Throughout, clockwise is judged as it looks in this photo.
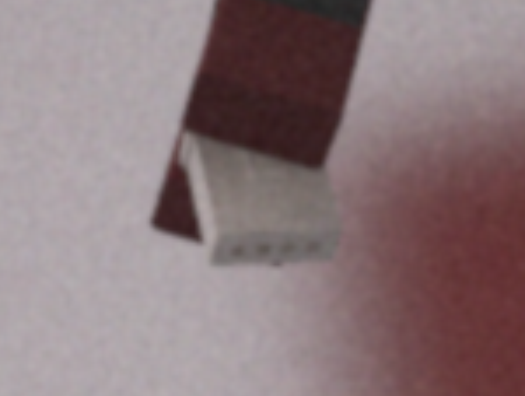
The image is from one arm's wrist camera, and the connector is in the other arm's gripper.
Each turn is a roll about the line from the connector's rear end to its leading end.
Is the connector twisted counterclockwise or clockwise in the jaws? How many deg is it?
Counterclockwise, 4 degrees
